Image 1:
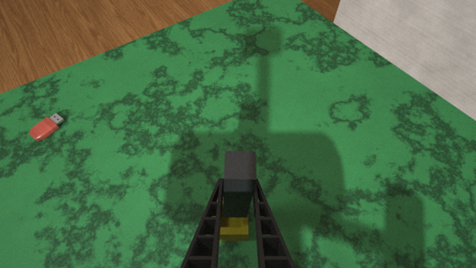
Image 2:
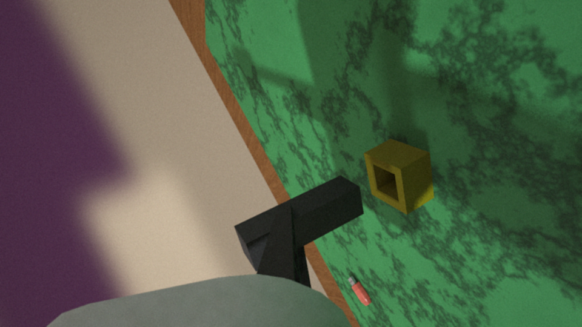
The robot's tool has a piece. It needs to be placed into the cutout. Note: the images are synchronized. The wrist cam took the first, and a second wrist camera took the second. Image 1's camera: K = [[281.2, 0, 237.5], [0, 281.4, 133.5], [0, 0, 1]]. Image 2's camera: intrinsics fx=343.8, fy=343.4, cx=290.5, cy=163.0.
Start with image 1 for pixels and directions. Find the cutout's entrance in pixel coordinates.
[229, 215]

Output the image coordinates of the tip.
[235, 205]

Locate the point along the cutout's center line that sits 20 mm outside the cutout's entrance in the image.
[228, 207]

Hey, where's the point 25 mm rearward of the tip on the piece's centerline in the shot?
[236, 193]

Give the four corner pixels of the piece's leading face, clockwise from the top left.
[223, 194], [246, 194], [247, 217], [222, 217]

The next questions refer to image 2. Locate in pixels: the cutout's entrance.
[384, 183]

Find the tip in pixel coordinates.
[352, 194]

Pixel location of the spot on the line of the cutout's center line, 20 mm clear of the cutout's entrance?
[358, 198]

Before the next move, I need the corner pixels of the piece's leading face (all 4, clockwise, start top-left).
[340, 175], [359, 186], [364, 213], [345, 200]

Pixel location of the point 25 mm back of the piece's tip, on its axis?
[315, 212]

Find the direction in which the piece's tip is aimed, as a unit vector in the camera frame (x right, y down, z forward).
[0.87, -0.38, 0.32]

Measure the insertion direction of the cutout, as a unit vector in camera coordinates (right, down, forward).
[0.85, -0.43, 0.31]

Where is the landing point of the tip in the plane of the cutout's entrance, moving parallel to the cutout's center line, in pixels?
[383, 176]

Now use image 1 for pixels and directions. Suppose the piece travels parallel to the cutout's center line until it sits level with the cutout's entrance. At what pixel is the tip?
[235, 215]

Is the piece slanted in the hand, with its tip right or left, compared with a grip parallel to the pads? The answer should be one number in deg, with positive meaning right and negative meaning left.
-3

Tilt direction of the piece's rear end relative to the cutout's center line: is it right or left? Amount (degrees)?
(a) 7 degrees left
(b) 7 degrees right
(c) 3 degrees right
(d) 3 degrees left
c

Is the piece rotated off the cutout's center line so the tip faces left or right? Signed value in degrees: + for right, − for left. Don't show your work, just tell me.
-3

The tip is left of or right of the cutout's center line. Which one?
Right

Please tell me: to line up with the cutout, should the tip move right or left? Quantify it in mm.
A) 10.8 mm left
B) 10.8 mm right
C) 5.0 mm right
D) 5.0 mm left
D
